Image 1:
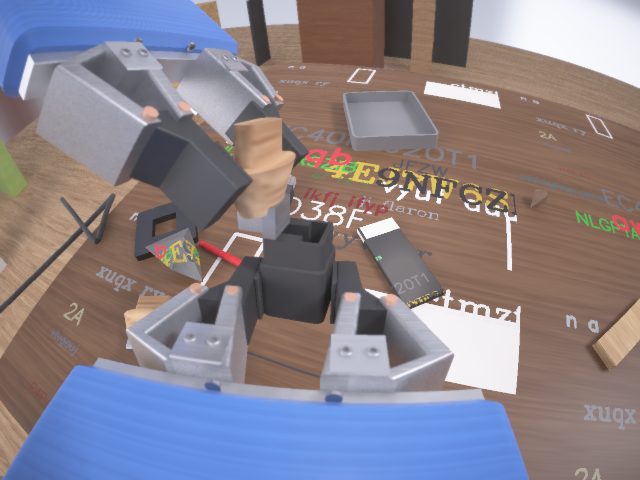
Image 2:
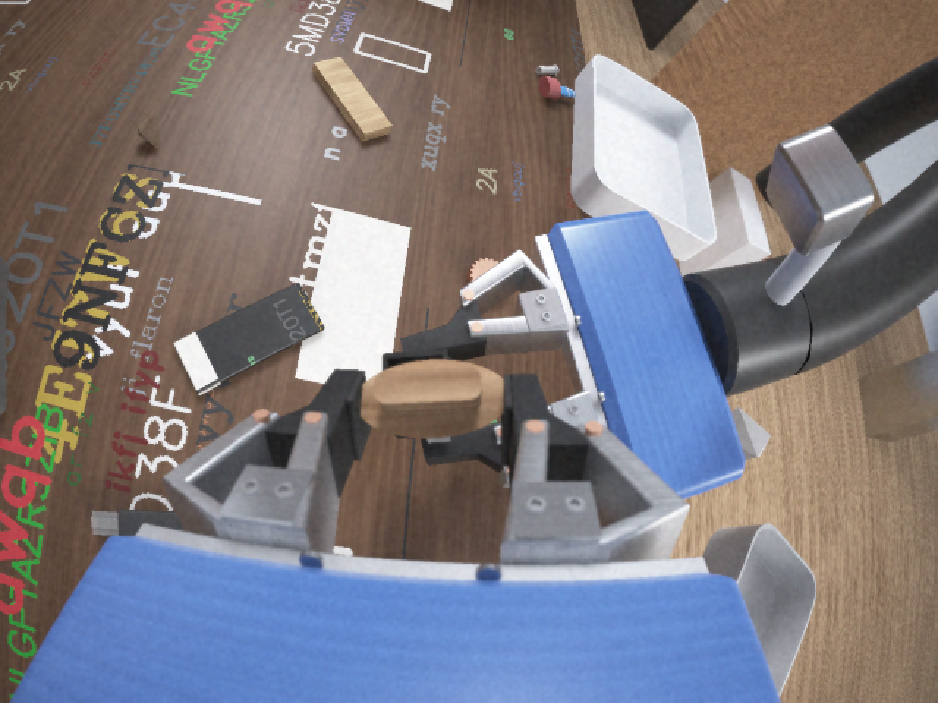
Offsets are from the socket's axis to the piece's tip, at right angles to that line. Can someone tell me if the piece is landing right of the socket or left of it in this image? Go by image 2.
It's landing right of it.
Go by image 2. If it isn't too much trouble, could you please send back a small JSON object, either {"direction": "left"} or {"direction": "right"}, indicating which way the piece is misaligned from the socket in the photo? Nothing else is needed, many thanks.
{"direction": "right"}
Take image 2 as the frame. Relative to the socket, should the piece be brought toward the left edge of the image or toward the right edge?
It should be brought toward the left edge.
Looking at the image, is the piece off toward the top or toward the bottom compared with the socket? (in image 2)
It's off toward the bottom of the image.
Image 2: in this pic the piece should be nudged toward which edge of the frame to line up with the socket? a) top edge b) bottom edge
a
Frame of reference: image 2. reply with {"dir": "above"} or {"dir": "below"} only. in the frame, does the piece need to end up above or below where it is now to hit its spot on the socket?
{"dir": "above"}
